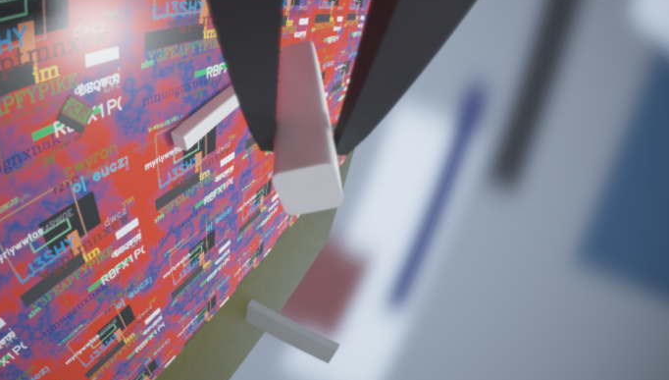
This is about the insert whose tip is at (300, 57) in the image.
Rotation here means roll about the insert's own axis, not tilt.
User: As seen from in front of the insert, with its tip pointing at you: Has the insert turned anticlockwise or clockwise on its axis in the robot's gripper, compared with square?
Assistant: clockwise
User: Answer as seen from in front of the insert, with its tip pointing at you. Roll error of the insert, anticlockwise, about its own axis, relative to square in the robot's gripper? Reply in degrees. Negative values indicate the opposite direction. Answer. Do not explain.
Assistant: -20
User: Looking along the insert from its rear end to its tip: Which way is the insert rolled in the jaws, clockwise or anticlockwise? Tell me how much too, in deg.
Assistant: anticlockwise, 20°
